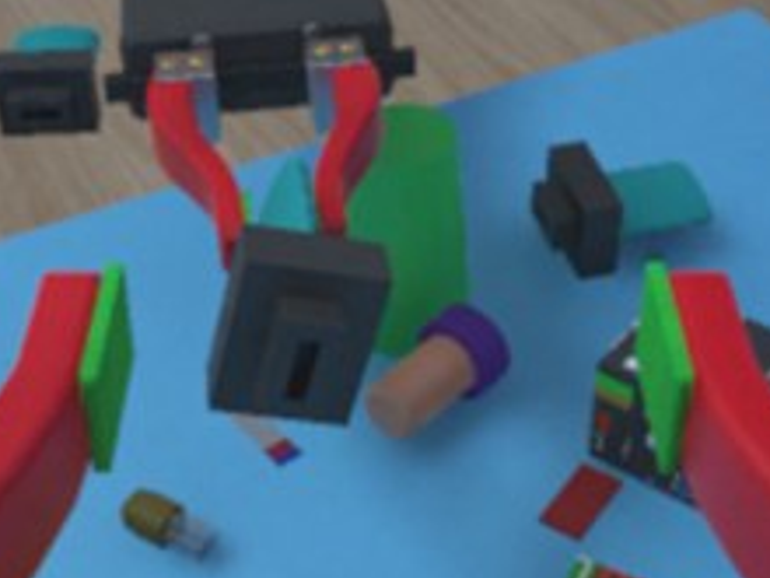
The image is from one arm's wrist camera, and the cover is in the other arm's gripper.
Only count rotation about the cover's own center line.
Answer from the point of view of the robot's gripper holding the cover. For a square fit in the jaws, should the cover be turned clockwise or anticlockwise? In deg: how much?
17 deg clockwise
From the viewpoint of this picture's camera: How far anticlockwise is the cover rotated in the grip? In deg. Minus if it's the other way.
-17
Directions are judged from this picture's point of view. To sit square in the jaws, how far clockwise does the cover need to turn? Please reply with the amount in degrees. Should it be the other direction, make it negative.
-17
